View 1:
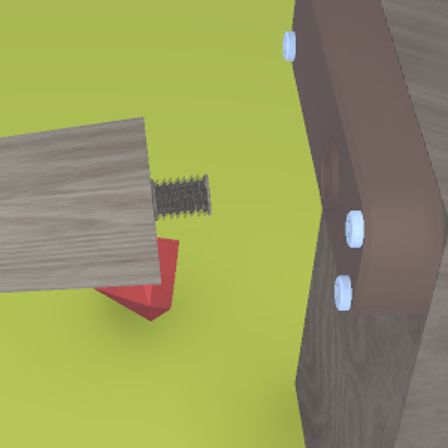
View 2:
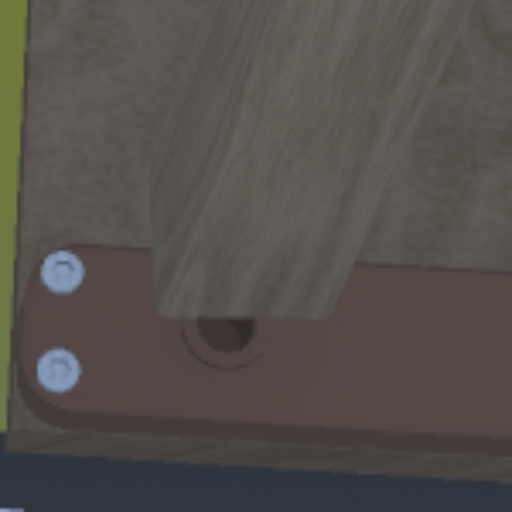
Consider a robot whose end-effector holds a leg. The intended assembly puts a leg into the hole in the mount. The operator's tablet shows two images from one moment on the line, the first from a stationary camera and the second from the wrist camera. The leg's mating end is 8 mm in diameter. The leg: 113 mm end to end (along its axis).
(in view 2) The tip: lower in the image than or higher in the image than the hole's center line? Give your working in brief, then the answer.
Tip at (225, 270), hole at (226, 323)
Gap along the axis ≈ 22.4 mm
Pushed straight in, it lands at (197, 318)
Its miss has a component of 5.2 px toward the top of the picture
Scale that way ≈ 6.45 px/mm
Offset = 5.2 / 6.45 = 0.8 mm
Answer: Higher
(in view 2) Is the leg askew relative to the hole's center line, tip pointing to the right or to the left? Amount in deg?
0 degrees
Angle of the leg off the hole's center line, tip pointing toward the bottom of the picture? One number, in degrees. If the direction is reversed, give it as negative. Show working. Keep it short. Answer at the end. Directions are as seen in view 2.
Tip at (225, 270)
50 mm back along its center line: (305, 76)
If it were straight, that would be at (311, 122)
The difference has a component of 47.4 px toward the top of the picture
At about 8.63 px/mm, that's 47.4 / 8.63 = 5.5 mm
Its back end leans asin(5.5 / 50) = 6° that way, so its tip points toward the bottom of the picture
Answer: +6
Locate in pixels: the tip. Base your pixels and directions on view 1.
(209, 194)
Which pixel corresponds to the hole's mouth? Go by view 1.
(325, 176)
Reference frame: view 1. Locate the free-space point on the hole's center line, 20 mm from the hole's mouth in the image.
(220, 176)
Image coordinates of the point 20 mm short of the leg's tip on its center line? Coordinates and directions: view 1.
(101, 205)
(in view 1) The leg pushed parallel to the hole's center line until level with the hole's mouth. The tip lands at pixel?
(328, 193)
